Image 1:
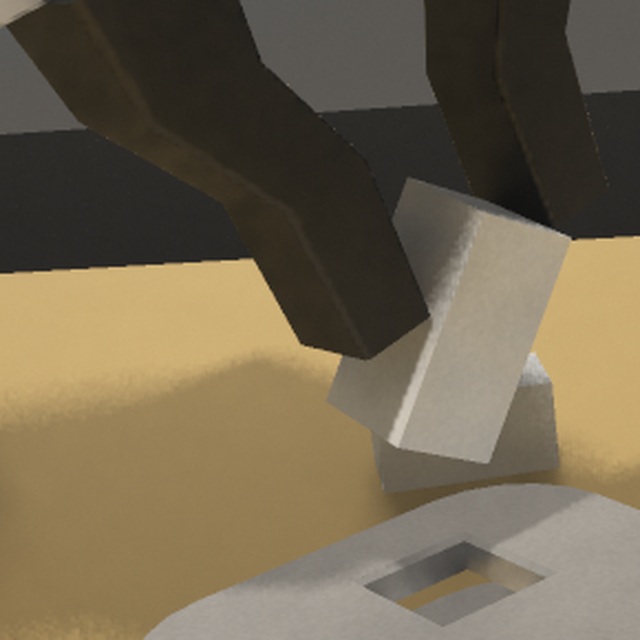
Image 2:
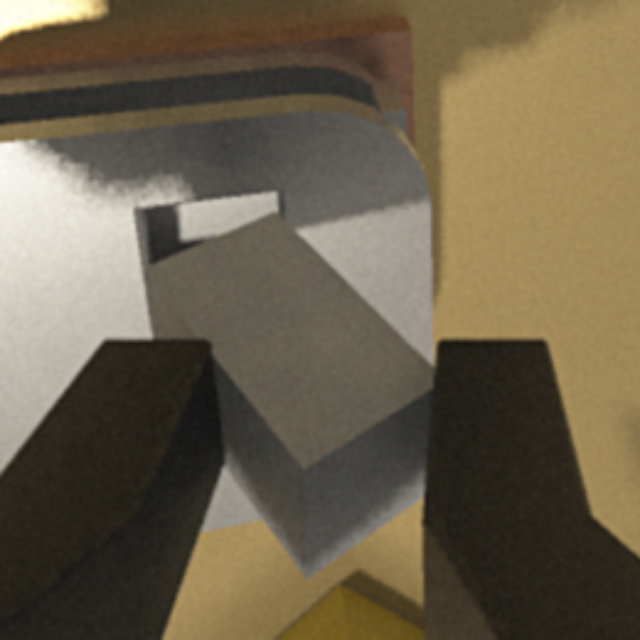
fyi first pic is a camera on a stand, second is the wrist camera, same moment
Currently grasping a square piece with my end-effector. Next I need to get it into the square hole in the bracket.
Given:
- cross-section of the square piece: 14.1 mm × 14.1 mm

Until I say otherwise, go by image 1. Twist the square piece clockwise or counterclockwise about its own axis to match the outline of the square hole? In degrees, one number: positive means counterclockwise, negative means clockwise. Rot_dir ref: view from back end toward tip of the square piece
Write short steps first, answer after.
Across its tip, its midline runs from (360, 424) to (450, 440)
Matched to the square hole, that would run from (360, 424) to (450, 440)
So it's rolled about 0°
=> 0
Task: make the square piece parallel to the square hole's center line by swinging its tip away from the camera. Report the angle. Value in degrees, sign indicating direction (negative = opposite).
10
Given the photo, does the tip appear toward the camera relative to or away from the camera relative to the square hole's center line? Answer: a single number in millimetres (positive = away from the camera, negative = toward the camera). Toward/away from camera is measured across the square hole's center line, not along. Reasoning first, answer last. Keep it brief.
Image 1: tip at (406, 432), square hole at (454, 576)
Image 2: tip at (216, 291), square hole at (216, 259)
Let g be the gap along the axis, d the offset away from image 1's camera, and s the offset to the right in image 1
s ≈ -3.6 mm
In image 1 it looks 16.6 mm out along the axis: 0.9 g + 0.44 d = 16.6
In image 2 it looks 3.2 mm out along the axis: 0.56 g - 0.7 d + 0.44 s = 3.2
Solving: g = 15.7 mm, d = 5.7 mm
=> 5.7
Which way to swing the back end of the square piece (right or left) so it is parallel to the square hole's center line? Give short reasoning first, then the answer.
Tip at (406, 432)
20 mm back along its center line: (466, 269)
If it were straight, that would be at (388, 266)
The difference has a component of 78.0 px right
At about 8.83 px/mm, that's 78.0 / 8.83 = 8.8 mm
Its back end leans asin(8.8 / 20) = 26° that way, so its tip points left
=> Left
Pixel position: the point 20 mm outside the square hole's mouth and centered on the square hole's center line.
(436, 411)
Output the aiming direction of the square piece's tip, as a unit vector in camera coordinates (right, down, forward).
[-0.34, 0.94, 0.04]
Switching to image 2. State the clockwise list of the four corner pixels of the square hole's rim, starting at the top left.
(140, 212), (277, 195), (286, 302), (156, 322)
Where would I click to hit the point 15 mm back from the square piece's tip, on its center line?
(296, 385)
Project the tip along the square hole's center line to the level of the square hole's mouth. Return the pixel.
(214, 210)
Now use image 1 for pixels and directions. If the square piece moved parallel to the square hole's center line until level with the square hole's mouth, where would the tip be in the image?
(420, 558)
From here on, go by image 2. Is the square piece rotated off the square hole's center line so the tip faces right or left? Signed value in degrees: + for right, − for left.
-27
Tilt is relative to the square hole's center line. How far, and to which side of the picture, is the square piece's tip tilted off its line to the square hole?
27° to the left
